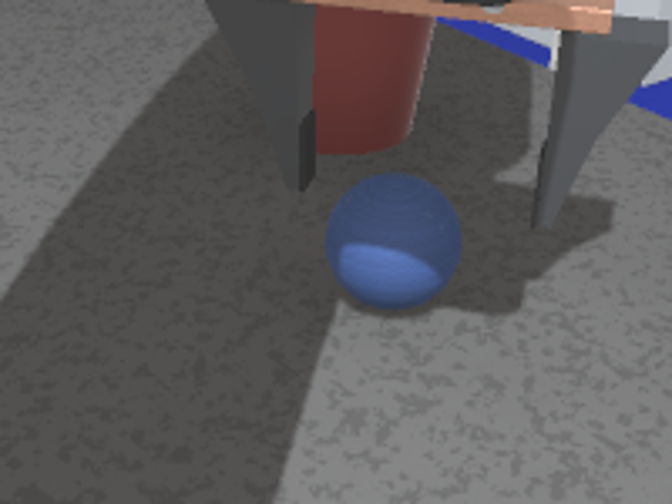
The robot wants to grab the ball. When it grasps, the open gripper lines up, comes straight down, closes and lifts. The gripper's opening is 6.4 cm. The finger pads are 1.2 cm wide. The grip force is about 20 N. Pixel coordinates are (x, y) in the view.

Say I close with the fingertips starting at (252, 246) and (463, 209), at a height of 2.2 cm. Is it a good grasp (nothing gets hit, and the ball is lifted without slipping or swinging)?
Yes.
